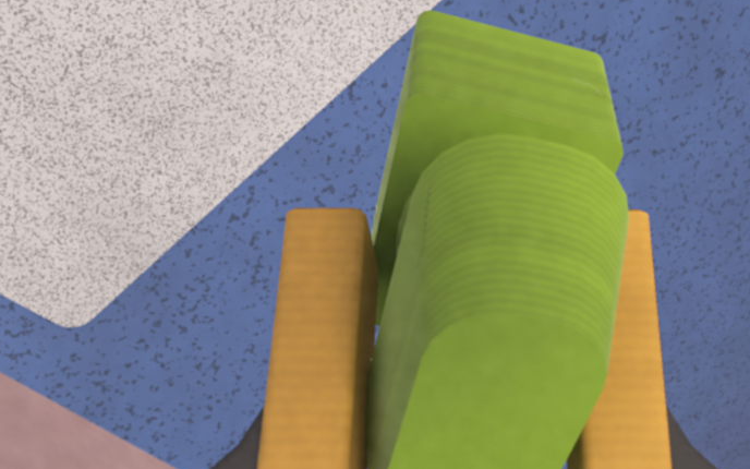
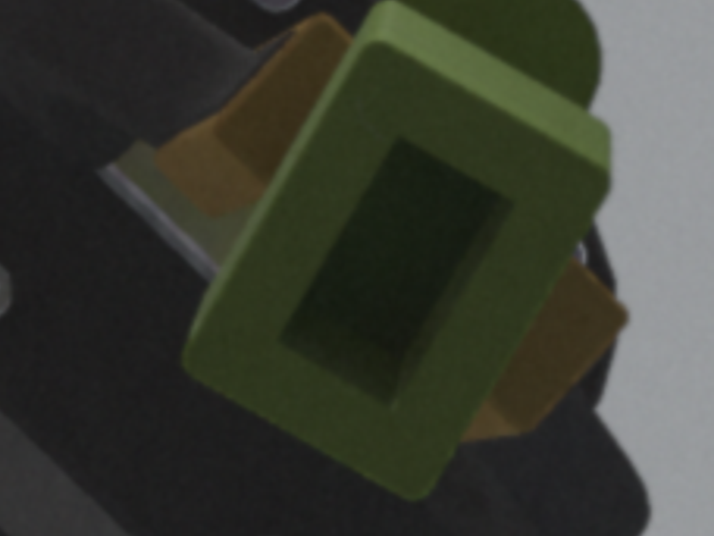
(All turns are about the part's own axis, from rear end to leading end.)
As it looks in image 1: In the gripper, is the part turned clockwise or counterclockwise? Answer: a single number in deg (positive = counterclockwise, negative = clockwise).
-15

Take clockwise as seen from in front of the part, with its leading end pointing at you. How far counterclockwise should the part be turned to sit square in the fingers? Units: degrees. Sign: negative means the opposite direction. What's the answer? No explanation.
-15

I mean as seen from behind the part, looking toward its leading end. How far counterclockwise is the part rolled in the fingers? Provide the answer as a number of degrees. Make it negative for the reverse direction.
-15
